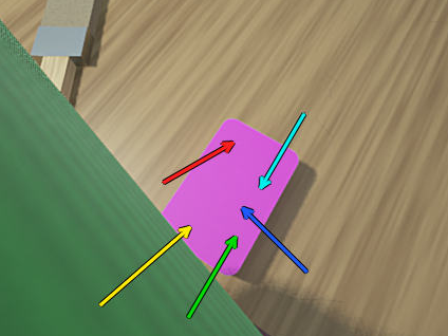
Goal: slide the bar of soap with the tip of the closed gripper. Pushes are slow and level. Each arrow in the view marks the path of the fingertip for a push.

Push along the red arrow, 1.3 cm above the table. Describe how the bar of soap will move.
It slides, and turns clockwise by about 15° (seen from above).
